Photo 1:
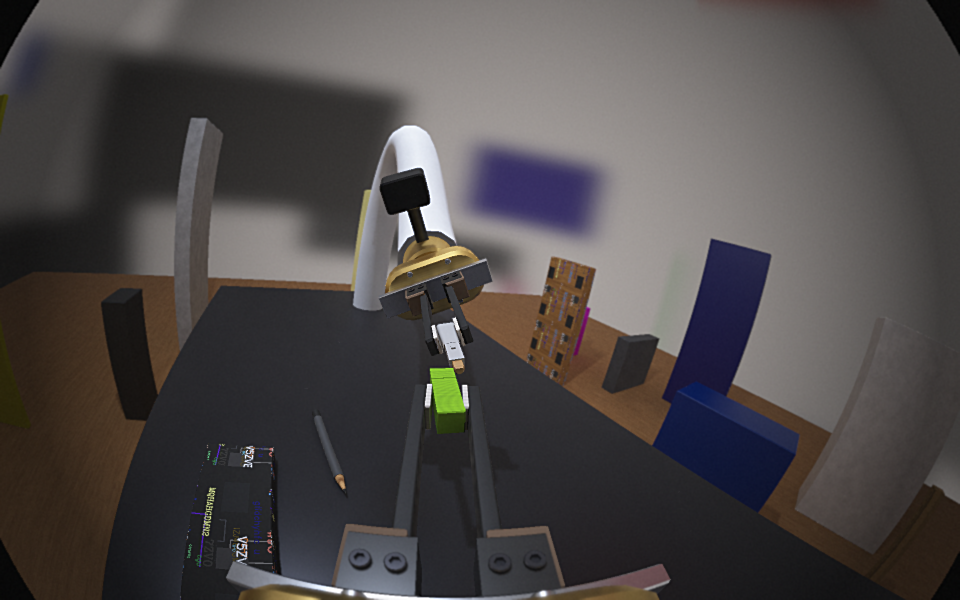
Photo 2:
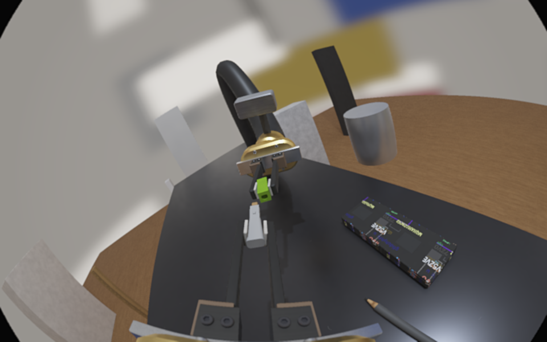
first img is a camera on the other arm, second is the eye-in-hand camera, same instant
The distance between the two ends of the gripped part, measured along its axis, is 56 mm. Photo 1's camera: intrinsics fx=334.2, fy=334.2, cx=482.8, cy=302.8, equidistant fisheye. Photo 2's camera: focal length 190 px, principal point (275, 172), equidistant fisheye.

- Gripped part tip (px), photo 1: (459, 370)
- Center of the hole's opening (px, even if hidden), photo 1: (441, 378)
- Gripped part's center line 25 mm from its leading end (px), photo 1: (452, 349)
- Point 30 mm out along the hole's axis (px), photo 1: (435, 351)
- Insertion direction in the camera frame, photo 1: [0.22, 0.30, -0.93]
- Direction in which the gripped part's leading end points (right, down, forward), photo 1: [0.22, 0.30, -0.93]
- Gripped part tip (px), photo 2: (254, 203)
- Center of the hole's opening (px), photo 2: (264, 196)
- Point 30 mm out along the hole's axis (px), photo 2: (266, 213)
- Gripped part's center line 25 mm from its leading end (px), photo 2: (255, 218)
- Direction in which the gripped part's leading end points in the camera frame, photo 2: [-0.10, -0.35, 0.93]
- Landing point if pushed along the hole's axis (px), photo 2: (254, 199)
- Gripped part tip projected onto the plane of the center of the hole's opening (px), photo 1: (462, 377)
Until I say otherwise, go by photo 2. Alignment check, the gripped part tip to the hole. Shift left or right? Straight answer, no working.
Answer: Right
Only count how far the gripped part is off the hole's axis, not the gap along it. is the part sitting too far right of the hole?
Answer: no
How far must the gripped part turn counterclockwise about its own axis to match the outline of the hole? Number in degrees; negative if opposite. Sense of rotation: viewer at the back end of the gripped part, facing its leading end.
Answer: 8
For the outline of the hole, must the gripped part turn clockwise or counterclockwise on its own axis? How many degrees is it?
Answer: 8° counterclockwise
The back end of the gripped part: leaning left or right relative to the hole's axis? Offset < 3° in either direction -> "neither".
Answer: neither
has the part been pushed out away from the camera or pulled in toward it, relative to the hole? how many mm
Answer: pushed out away from the camera, 3 mm
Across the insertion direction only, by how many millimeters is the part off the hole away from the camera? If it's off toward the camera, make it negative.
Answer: +3 mm
